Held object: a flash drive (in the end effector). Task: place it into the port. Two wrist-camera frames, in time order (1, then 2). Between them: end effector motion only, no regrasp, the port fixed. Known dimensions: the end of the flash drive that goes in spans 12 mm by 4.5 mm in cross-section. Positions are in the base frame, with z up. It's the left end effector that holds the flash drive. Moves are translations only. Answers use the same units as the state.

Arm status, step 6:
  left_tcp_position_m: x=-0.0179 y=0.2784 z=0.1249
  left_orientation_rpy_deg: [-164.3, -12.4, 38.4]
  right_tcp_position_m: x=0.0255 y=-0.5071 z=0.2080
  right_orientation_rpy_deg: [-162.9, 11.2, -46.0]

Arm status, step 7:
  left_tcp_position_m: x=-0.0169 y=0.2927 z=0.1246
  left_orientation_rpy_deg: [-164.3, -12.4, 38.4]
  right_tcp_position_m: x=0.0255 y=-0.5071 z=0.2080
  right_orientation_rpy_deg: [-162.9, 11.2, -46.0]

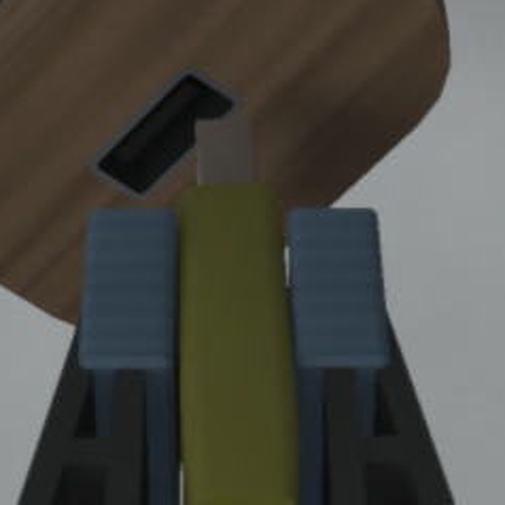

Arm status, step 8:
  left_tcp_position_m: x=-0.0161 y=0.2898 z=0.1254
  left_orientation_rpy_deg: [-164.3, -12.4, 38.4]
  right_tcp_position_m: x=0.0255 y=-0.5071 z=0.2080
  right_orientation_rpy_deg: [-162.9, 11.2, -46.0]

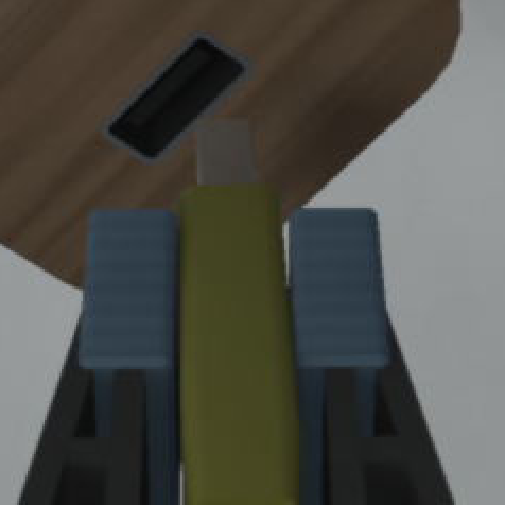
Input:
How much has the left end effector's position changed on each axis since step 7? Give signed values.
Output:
x=0.0008 y=-0.0029 z=0.0008
